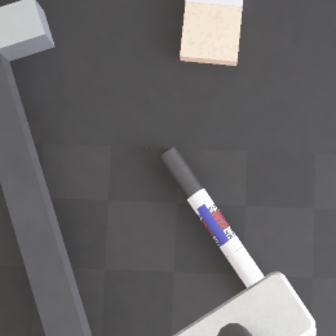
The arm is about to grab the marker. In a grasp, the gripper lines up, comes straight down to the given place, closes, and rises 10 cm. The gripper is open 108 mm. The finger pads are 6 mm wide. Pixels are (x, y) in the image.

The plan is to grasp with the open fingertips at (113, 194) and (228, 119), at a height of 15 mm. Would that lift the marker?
No.
